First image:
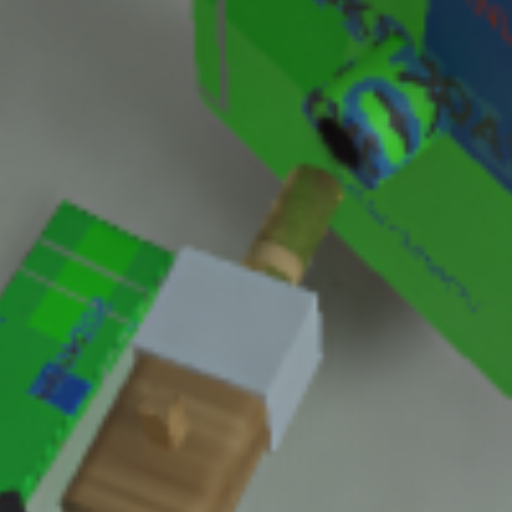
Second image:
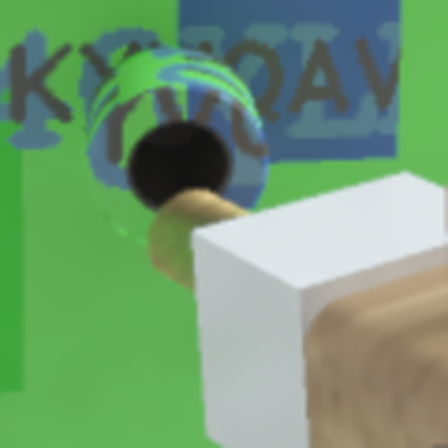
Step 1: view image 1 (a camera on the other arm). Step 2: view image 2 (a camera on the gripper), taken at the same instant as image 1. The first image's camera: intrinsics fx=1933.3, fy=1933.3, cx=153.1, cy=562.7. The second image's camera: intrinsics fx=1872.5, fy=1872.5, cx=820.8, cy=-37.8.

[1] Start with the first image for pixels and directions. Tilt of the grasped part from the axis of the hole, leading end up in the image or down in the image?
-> up

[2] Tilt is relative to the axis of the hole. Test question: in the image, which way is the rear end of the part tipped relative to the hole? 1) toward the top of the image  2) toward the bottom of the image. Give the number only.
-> 2

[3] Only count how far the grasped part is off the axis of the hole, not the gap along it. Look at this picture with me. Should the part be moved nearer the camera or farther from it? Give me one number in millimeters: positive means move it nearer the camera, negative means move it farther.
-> +3.7 mm

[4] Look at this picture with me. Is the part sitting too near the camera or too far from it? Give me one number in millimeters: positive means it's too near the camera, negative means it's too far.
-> -3.7 mm

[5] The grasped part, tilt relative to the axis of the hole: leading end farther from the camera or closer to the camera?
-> farther

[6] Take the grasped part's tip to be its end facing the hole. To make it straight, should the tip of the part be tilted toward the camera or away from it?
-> The tip should be tilted 11° toward the camera.
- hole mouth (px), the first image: (338, 143)
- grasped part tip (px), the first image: (317, 182)
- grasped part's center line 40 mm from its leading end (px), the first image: (171, 461)
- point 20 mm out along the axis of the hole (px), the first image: (210, 244)
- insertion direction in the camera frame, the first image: [0.76, -0.62, 0.18]
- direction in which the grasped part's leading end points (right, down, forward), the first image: [0.44, -0.85, 0.30]
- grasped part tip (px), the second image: (188, 234)
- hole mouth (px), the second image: (180, 168)
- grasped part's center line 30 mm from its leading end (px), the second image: (406, 352)
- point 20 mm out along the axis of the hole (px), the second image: (197, 256)
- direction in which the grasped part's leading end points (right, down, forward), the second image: [-0.71, -0.16, 0.68]
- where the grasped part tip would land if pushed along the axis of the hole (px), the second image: (185, 218)
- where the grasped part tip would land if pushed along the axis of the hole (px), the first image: (339, 164)

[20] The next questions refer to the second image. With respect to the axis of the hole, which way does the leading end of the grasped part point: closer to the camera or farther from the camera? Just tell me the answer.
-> closer

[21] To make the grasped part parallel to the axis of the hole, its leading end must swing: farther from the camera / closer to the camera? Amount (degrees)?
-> farther, 3 deg
